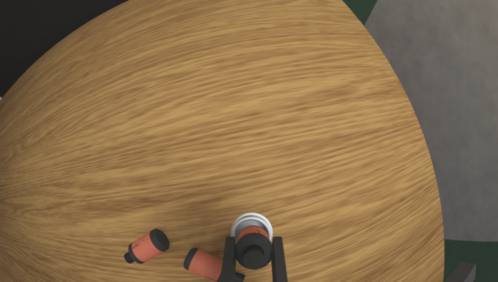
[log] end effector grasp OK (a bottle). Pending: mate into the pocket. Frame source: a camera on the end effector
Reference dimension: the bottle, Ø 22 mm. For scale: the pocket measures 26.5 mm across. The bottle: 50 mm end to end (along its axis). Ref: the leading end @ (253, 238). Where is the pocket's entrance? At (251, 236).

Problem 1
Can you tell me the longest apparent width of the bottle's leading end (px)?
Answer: 24

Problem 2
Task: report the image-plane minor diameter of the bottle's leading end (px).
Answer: 22

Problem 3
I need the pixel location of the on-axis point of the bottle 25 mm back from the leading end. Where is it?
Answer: (253, 247)

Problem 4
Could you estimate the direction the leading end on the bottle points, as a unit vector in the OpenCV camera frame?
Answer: [0.00, 0.31, 0.95]

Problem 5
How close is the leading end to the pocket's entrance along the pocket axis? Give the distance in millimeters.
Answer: Can't tell exactly when looking along the axis: roughly 0 to 15 mm. A look from the side would settle it.

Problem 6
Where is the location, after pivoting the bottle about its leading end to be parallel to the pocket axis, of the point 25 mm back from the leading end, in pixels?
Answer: (253, 247)

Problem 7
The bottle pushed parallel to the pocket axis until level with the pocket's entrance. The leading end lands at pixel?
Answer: (253, 236)

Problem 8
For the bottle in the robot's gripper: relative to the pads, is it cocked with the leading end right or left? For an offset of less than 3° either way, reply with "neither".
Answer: neither

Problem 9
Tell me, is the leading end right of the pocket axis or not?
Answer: yes
